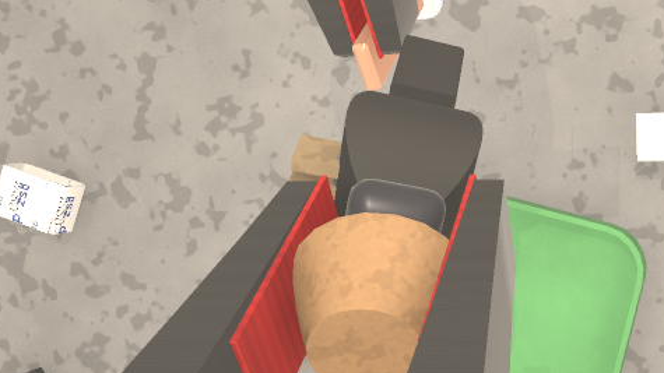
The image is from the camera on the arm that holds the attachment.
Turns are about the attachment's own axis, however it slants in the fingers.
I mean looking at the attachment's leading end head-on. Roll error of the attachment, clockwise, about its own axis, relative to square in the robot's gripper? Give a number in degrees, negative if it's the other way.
-19
